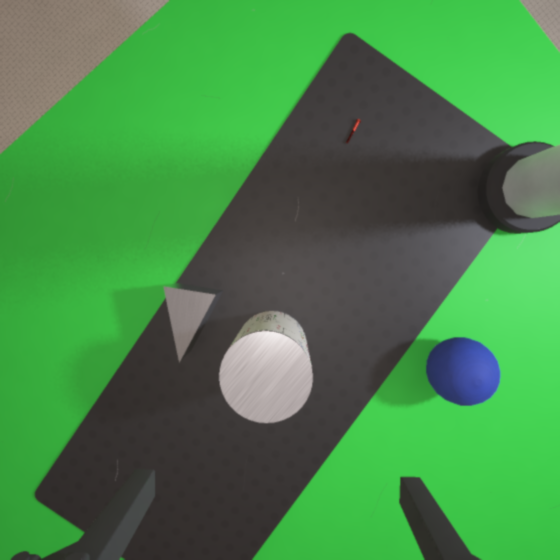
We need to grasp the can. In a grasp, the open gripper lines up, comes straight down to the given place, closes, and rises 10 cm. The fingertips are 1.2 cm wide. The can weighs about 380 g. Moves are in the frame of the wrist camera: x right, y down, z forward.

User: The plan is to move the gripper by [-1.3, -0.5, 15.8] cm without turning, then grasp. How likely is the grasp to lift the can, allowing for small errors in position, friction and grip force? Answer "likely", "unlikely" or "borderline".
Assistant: likely

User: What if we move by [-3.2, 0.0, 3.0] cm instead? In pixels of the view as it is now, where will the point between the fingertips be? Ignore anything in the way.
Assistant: [210, 453]

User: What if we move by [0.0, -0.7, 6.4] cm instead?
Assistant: [277, 414]

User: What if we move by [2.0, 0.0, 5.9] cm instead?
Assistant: [312, 429]

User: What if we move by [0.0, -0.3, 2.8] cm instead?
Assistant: [276, 449]
